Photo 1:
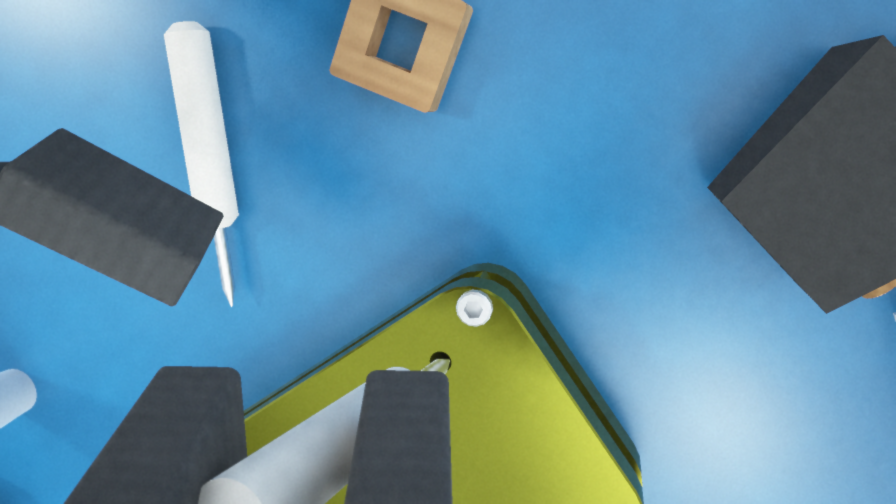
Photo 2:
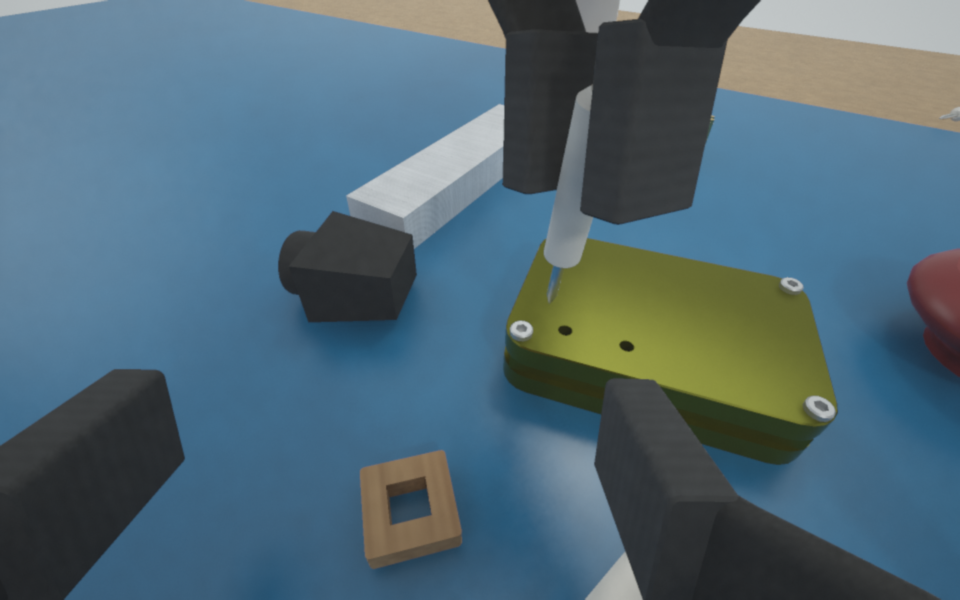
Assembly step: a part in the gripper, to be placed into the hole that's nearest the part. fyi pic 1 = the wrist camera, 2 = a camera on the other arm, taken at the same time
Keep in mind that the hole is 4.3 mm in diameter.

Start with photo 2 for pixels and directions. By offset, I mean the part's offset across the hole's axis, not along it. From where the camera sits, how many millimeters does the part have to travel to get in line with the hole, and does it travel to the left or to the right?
5.7 mm, to the right

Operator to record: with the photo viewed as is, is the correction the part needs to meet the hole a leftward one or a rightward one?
Rightward

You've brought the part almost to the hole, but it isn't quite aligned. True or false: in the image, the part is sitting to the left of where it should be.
True

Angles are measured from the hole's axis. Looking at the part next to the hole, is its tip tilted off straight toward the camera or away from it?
Its tip is tilted off away from the camera.

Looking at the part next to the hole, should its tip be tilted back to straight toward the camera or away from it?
Its tip should be tilted back toward the camera.

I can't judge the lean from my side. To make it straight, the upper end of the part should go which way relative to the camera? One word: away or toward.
away

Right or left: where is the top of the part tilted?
right
